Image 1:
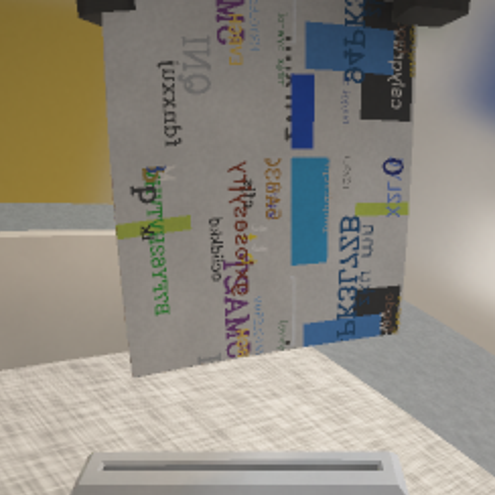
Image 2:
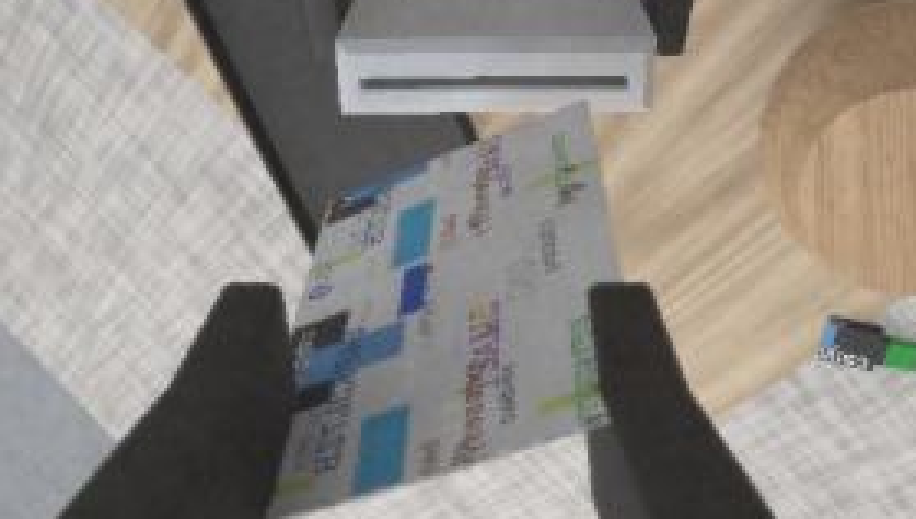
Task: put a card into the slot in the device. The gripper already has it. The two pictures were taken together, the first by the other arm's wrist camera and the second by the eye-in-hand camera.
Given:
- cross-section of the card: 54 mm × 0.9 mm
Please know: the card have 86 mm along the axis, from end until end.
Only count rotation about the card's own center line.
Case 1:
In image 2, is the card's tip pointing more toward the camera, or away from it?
away
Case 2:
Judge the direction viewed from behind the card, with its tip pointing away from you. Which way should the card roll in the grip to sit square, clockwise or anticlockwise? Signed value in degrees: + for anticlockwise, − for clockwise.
-23
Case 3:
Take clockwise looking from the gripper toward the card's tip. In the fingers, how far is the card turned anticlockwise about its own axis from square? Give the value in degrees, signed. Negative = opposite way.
23
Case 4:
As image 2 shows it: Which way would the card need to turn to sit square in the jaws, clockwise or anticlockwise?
clockwise
